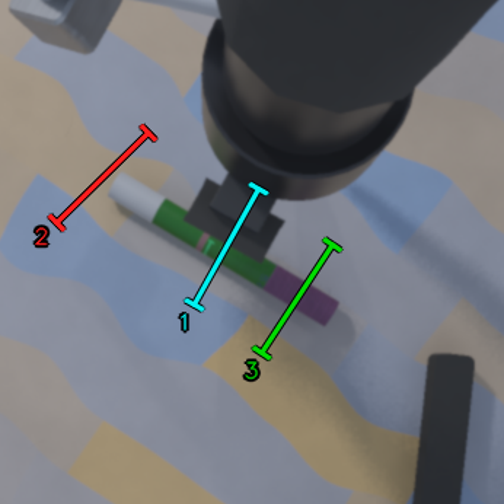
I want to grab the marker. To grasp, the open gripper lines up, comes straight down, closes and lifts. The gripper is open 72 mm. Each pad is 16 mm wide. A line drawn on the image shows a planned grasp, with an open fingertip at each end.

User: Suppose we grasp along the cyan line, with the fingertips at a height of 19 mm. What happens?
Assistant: The fingers miss it, and close on air.
